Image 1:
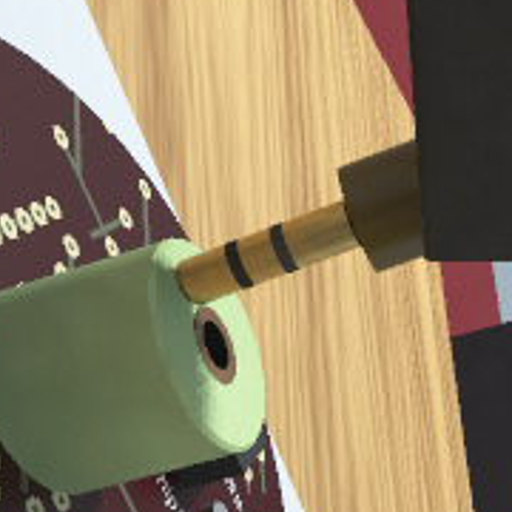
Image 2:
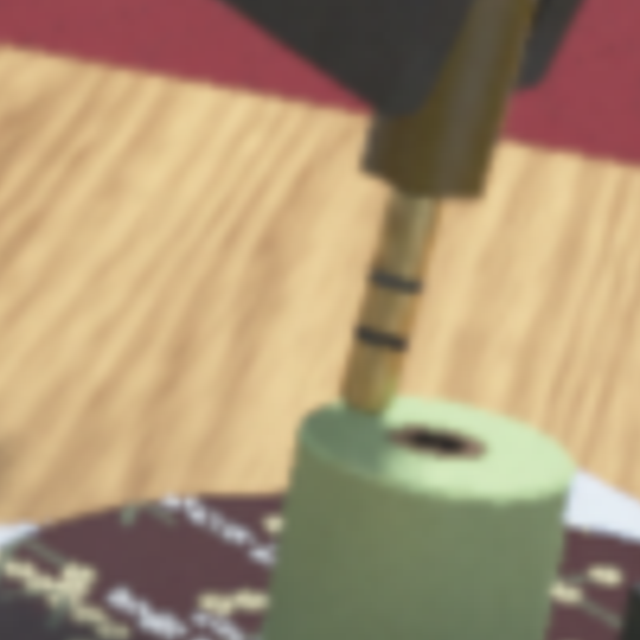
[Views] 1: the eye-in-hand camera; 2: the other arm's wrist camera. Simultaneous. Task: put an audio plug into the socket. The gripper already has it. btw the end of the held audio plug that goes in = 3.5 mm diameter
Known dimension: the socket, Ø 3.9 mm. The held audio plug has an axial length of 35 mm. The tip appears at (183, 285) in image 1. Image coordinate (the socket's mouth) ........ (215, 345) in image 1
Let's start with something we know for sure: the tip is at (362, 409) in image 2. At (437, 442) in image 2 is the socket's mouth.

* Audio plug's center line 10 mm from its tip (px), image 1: (308, 239)
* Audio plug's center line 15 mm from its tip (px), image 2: (424, 168)
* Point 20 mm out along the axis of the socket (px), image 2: (496, 118)
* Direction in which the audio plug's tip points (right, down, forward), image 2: [-0.23, 0.93, 0.27]
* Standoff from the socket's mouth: 0.3 mm
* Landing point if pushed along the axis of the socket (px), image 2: (362, 414)
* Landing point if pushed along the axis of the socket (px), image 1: (179, 286)
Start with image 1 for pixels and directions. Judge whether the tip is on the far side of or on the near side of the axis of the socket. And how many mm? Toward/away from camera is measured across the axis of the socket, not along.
2.5 mm to the near side
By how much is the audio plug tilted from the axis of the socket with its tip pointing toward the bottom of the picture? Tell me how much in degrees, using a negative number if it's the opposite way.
4
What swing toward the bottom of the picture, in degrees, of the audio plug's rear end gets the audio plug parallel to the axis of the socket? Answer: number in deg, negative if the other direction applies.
4
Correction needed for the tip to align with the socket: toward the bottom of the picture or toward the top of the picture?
Down
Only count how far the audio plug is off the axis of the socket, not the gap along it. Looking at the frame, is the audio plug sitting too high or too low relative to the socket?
Too high
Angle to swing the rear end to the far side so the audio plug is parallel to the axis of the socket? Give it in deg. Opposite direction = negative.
-7
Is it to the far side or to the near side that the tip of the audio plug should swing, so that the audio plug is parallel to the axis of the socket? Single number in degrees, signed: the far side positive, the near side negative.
7
